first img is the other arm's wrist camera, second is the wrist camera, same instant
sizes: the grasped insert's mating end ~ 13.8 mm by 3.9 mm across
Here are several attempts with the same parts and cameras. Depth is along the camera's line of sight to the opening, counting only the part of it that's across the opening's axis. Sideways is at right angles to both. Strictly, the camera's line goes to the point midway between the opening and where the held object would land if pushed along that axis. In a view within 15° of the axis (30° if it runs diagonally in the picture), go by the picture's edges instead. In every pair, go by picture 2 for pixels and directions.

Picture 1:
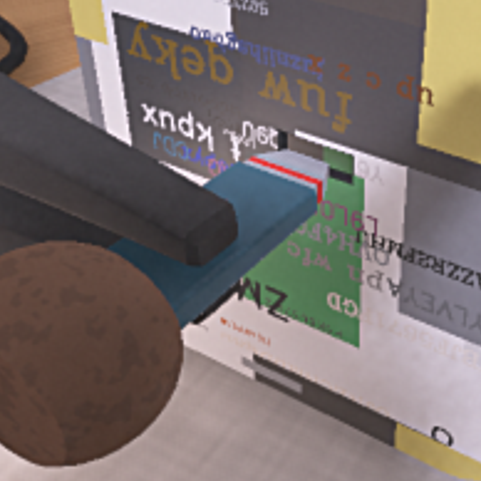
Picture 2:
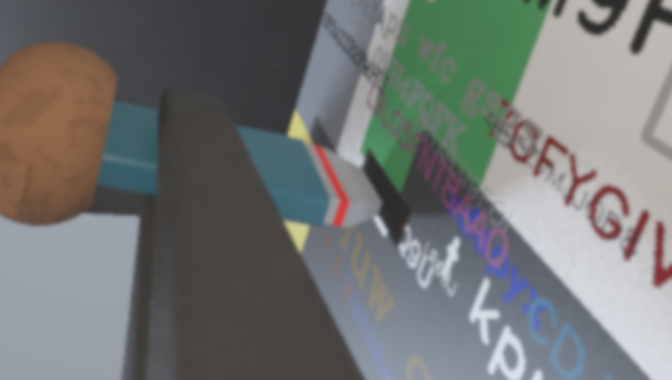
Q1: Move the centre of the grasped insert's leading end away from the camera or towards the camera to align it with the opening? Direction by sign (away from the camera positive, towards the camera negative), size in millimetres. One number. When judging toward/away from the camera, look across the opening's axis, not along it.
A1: 0.0

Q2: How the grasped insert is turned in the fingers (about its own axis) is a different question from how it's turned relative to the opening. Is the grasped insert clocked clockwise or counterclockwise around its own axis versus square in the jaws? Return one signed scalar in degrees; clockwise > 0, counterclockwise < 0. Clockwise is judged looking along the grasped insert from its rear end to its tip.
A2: 0

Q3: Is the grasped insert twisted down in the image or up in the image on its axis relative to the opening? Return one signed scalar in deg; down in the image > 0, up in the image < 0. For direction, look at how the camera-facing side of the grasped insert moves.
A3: 0

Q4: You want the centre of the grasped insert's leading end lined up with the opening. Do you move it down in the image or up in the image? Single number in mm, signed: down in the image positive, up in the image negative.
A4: 0.0

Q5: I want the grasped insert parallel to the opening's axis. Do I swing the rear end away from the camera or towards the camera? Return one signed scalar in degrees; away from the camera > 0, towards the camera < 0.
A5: 0

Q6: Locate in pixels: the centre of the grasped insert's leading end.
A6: x=368, y=191

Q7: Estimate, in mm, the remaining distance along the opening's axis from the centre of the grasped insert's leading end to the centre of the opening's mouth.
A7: 2.2 mm

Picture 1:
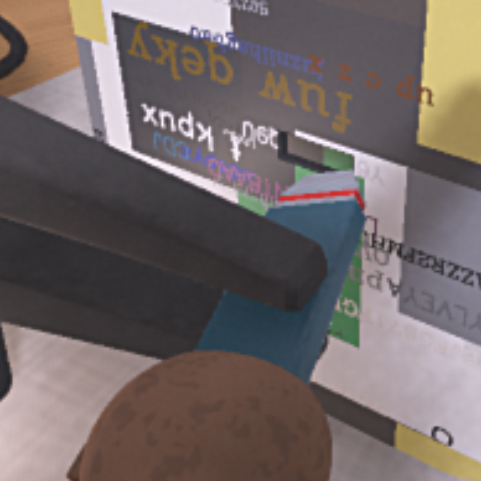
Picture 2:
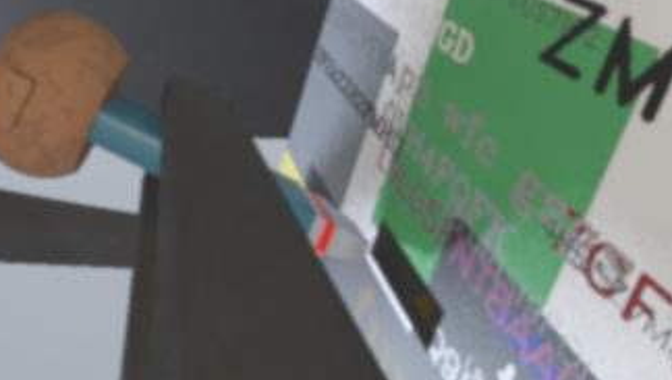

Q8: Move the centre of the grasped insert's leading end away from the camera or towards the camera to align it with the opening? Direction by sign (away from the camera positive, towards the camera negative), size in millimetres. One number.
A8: -4.6

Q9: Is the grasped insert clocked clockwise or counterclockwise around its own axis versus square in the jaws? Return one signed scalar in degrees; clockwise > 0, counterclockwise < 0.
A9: -18

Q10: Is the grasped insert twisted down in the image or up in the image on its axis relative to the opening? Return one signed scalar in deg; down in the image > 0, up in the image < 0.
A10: -17

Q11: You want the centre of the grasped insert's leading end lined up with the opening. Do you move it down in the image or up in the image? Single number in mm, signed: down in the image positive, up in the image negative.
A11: 4.0

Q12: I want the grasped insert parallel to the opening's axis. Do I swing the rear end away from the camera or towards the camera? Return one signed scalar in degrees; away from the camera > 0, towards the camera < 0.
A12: -7

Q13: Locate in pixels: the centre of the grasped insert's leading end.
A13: x=358, y=240

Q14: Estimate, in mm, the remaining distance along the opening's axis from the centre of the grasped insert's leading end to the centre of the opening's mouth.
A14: 3.6 mm

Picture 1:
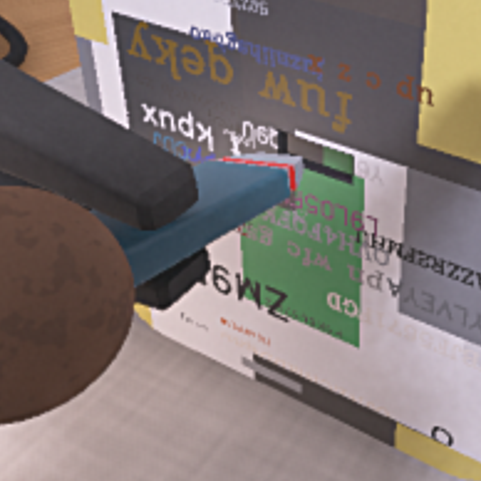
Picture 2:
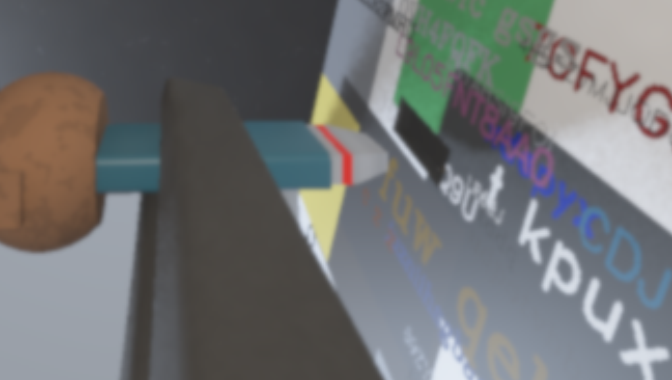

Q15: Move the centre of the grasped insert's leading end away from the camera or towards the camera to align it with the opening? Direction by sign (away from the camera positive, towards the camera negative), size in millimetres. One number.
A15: 0.7

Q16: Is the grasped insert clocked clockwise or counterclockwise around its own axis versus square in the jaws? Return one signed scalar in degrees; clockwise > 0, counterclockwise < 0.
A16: -12

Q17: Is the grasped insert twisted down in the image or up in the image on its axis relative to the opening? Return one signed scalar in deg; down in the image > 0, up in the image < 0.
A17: -12

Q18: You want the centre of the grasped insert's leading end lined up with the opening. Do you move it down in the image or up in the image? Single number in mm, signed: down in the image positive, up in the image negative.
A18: -2.6

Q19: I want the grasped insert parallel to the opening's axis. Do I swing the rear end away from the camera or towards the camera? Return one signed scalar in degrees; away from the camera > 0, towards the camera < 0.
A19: -4

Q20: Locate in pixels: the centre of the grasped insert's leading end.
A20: x=376, y=151

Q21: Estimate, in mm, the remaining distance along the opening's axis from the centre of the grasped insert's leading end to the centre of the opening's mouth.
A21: 6.8 mm
